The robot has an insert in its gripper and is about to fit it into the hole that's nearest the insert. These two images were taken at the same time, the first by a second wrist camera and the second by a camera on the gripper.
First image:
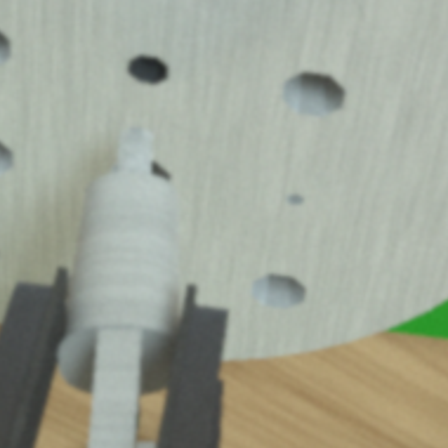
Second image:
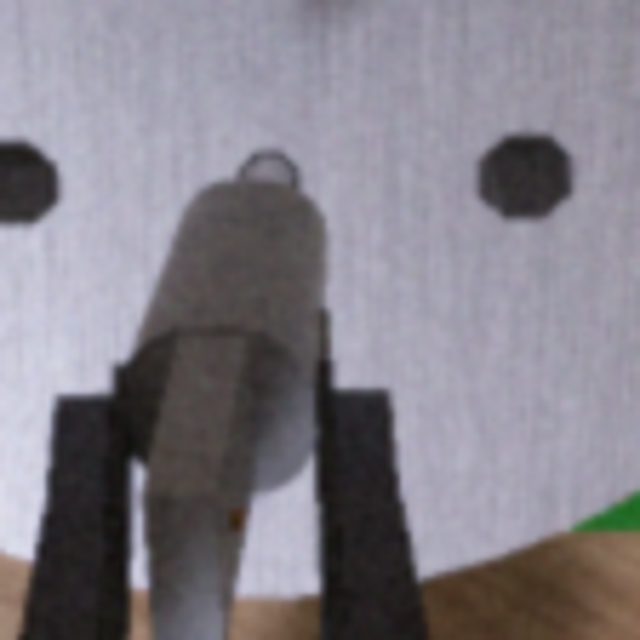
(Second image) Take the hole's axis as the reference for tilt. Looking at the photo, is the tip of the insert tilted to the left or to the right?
To the right.
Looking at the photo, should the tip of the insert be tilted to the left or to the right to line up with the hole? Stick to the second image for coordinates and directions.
To the left.
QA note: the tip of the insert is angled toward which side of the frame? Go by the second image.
Right
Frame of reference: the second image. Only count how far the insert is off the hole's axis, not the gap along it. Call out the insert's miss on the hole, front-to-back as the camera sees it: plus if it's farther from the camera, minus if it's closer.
-3.6 mm
